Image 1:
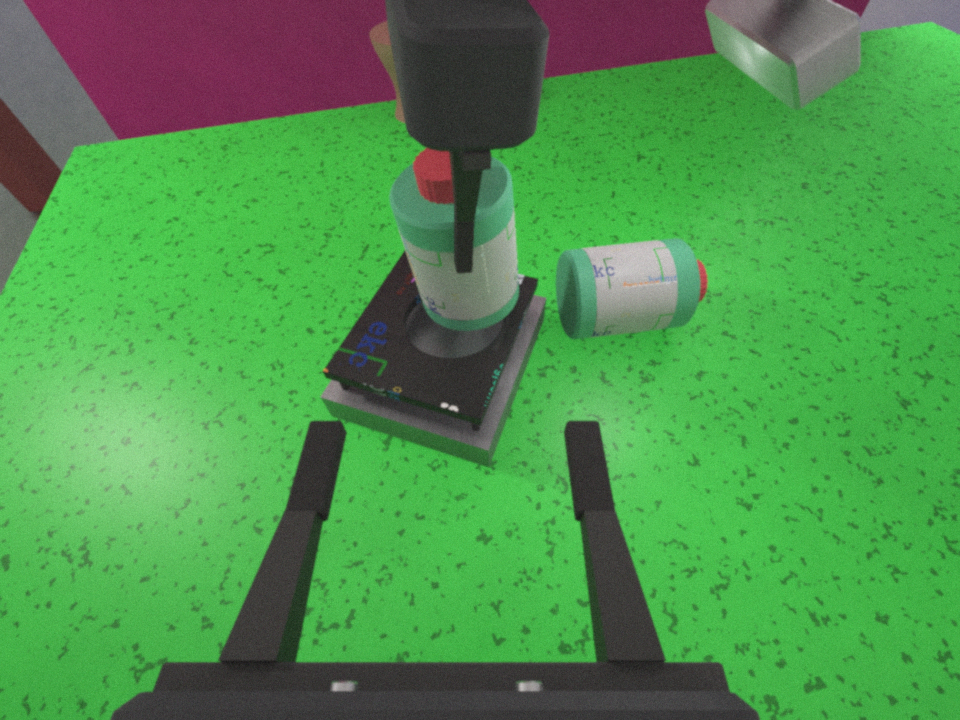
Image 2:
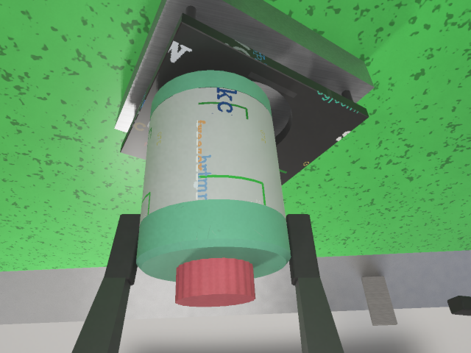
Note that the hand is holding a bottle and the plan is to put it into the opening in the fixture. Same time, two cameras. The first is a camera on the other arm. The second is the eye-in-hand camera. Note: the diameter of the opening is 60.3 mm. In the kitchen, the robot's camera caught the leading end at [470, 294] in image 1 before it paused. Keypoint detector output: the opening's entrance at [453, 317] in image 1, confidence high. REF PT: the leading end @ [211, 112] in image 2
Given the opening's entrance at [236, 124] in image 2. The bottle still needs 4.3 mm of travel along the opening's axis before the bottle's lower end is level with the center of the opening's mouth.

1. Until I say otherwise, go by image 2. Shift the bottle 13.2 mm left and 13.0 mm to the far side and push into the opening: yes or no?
No. That move goes the wrong way. Tilt the bottle's back end 5° to the near side, pivoting on its leading end. Move the bottle 13.2 mm right and 13.0 mm to the far side. Then guide it straight in.
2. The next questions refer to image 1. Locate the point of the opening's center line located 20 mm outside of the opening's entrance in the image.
[450, 294]
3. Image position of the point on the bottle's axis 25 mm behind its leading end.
[465, 264]
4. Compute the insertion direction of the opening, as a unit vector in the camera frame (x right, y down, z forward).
[0.03, 0.58, 0.82]
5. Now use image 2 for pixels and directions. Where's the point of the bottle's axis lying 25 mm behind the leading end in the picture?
[212, 154]
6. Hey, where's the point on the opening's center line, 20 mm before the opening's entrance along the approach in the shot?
[237, 153]
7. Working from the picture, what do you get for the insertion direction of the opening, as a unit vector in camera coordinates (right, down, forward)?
[-0.03, -0.82, 0.56]
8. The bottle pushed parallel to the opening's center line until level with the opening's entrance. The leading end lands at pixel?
[211, 106]
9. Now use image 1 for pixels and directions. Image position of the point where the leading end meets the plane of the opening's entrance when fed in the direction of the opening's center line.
[471, 299]
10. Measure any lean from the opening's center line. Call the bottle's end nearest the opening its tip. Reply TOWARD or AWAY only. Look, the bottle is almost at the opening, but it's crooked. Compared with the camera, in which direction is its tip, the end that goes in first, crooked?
AWAY
